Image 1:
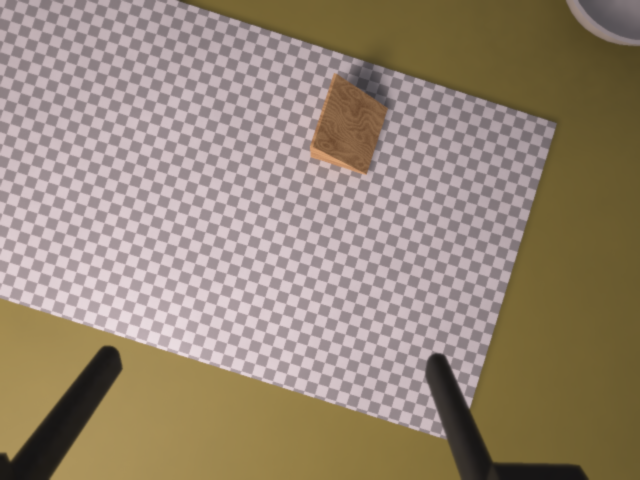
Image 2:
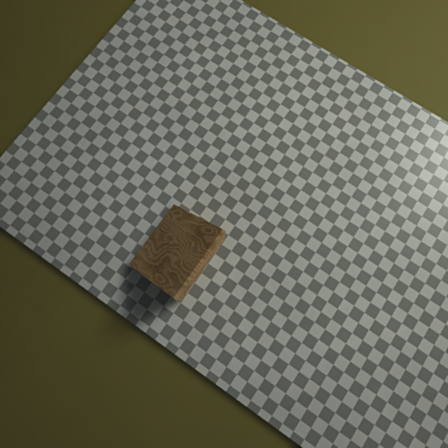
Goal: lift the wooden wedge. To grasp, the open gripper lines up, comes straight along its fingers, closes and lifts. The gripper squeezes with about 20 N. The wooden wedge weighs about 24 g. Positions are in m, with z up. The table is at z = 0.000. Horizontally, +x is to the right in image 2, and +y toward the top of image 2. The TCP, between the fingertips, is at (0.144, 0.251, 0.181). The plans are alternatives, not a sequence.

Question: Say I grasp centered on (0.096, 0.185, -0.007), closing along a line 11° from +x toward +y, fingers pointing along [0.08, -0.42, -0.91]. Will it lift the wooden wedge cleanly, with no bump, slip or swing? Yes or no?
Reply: No

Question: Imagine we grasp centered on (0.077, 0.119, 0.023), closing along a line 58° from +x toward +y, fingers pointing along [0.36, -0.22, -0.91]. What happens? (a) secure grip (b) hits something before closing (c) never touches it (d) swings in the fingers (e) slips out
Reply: b

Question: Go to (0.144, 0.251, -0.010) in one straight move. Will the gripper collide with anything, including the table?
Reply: Yes.
